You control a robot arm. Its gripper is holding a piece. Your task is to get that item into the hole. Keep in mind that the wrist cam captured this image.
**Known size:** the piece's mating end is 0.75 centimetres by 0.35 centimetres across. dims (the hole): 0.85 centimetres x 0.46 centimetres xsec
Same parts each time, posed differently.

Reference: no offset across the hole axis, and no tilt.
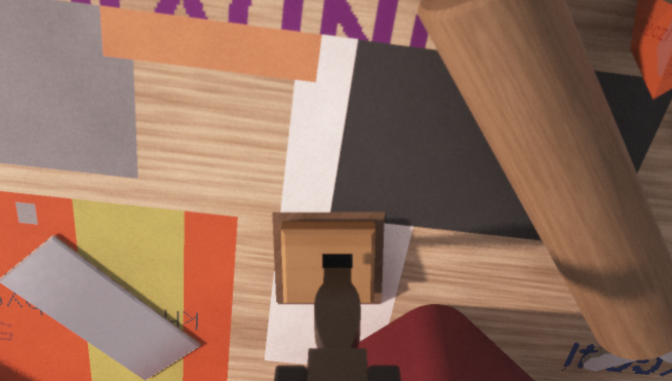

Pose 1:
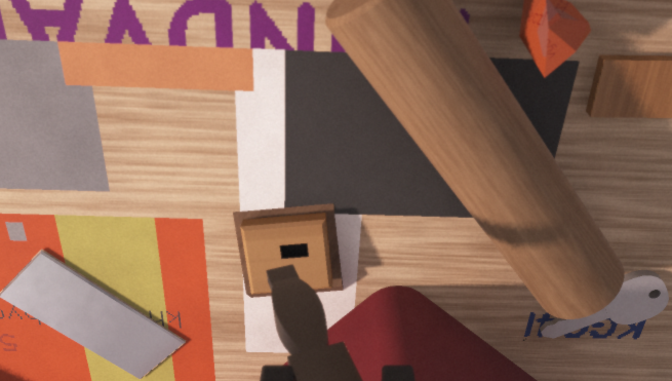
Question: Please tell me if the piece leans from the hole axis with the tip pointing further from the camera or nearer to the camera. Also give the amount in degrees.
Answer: nearer, 1°
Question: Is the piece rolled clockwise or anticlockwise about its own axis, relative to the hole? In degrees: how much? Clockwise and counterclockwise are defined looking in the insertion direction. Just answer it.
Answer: clockwise, 1°
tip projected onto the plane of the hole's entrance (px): (287, 229)
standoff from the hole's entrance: 26.8 mm
